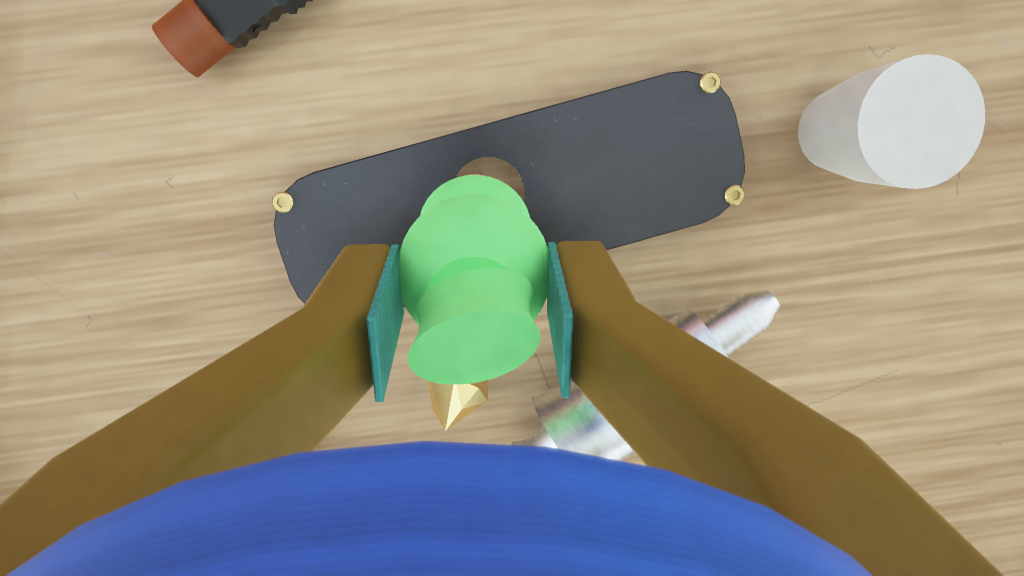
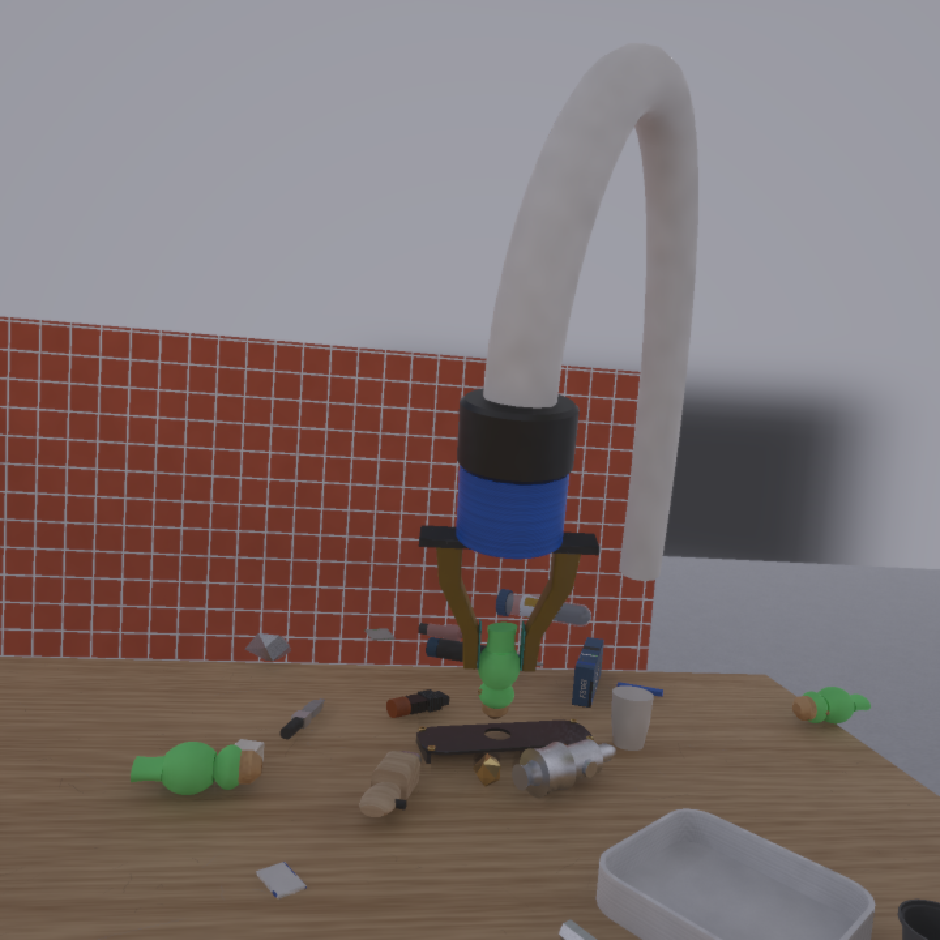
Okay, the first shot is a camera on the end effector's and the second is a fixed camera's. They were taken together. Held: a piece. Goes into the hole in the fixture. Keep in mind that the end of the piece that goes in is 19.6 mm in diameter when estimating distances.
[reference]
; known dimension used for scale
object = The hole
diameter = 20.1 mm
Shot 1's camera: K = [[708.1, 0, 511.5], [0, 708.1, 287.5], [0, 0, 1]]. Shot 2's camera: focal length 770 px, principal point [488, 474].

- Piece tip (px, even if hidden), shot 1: [475, 206]
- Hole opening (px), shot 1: [488, 194]
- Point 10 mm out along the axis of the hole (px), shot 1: [489, 195]
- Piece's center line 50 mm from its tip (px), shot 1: [474, 288]
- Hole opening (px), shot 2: [497, 733]
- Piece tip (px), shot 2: [494, 715]
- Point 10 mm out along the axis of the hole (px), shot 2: [498, 720]
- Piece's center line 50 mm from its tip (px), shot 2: [499, 655]
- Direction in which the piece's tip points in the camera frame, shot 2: [-0.07, 0.94, 0.33]
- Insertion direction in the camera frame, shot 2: [-0.08, 0.99, 0.09]
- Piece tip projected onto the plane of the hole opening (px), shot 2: [492, 734]
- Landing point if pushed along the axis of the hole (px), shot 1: [475, 202]
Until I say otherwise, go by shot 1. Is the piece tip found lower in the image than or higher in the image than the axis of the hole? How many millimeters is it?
Lower, 2.3 mm
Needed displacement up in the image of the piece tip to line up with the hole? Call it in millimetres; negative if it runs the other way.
2.3
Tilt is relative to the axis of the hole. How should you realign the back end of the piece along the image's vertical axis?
Tilt it up
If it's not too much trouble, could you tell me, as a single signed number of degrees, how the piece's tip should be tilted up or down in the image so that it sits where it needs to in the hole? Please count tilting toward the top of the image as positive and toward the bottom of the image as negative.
-14°
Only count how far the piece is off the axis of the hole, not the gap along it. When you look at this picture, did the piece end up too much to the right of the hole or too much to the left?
left
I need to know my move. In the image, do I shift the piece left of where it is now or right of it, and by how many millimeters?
Right of it, 3.7 mm
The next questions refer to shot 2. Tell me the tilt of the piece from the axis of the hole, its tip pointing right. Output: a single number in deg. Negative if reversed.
-1
